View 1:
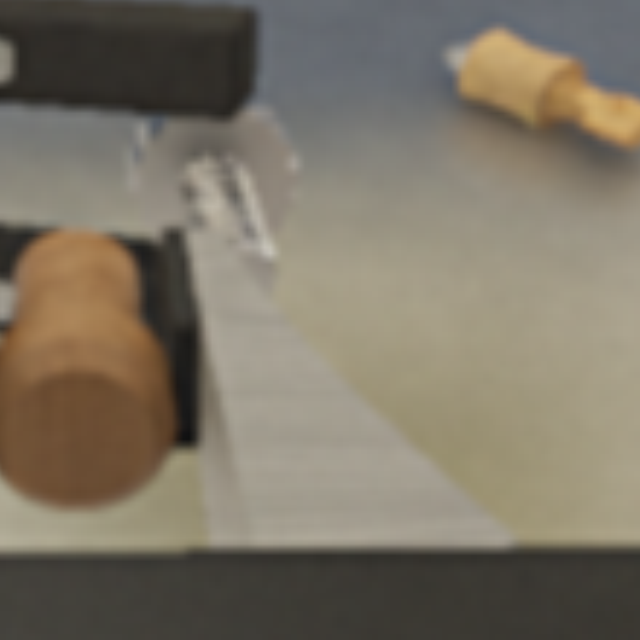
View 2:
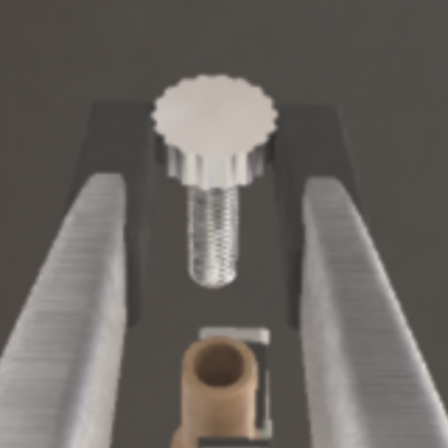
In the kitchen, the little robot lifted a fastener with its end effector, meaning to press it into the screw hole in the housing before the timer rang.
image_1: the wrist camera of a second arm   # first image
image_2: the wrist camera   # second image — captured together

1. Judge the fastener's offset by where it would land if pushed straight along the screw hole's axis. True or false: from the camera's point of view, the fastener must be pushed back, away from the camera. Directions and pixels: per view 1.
False

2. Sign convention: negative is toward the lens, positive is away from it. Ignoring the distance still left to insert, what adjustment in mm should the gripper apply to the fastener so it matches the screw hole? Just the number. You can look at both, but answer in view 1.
-2

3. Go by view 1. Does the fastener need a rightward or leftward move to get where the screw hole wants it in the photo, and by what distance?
Leftward, 12 mm

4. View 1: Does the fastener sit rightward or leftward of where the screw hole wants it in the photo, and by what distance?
Rightward, 12 mm
